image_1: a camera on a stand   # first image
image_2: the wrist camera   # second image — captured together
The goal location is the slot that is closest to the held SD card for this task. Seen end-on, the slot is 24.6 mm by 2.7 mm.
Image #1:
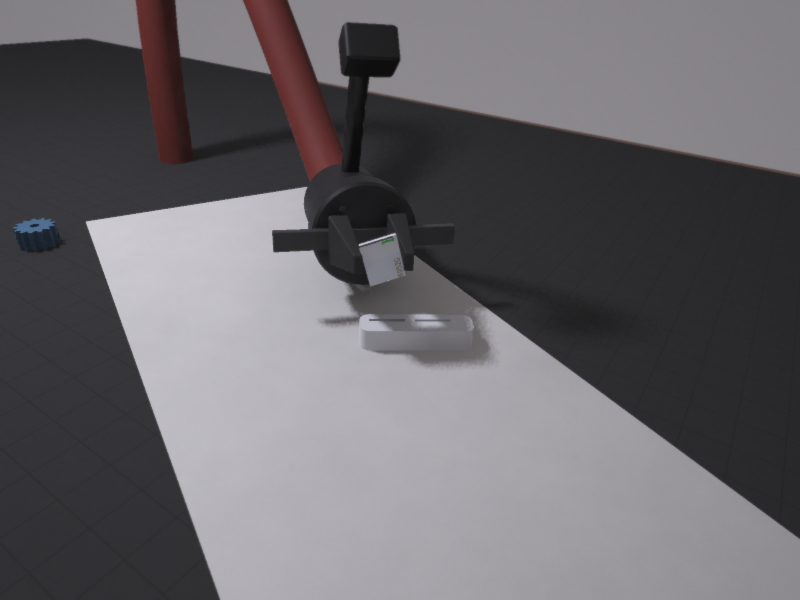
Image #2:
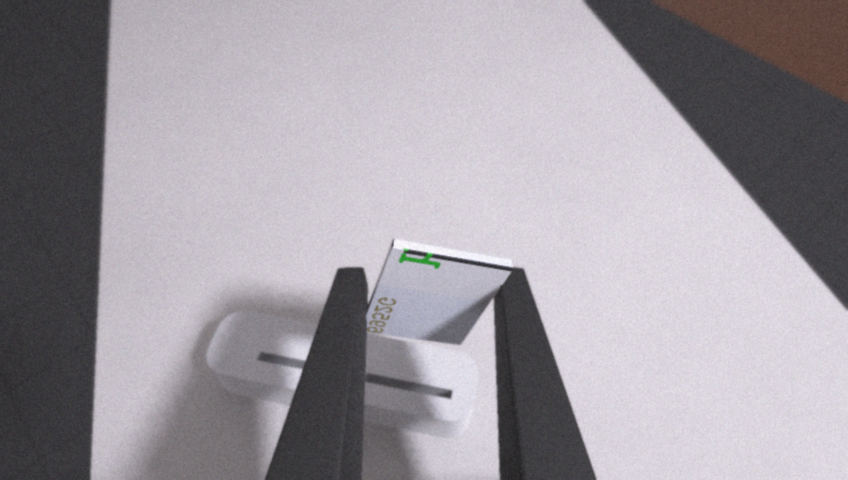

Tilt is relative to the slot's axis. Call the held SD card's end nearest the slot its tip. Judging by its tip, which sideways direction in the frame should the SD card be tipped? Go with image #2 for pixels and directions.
Right
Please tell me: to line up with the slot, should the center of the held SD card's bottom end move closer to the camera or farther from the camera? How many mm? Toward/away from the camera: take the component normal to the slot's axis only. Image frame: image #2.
0.2 mm closer
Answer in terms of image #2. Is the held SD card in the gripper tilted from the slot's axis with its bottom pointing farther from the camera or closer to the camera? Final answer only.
closer
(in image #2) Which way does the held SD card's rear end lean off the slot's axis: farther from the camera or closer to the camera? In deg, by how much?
3.4 degrees farther
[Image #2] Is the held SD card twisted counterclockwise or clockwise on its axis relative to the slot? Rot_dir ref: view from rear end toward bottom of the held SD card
counterclockwise
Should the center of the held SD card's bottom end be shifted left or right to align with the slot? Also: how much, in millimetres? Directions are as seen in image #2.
0.9 mm left
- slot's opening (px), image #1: (387, 320)
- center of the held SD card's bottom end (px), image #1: (387, 280)
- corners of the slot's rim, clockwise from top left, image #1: (369, 318), (404, 319), (405, 321), (369, 321)
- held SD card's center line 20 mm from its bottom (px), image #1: (381, 255)
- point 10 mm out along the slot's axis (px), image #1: (387, 307)
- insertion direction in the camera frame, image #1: [-0.05, 0.85, 0.52]
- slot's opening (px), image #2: (408, 385)
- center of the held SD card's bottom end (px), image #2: (411, 335)
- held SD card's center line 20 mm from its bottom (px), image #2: (436, 287)
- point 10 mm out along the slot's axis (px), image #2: (408, 371)
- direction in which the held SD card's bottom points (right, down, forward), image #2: [-0.28, 0.62, 0.73]
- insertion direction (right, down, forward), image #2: [-0.02, 0.59, 0.80]
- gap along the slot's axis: 31.5 mm
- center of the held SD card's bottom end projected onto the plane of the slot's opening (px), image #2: (411, 385)
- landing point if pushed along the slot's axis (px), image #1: (385, 320)
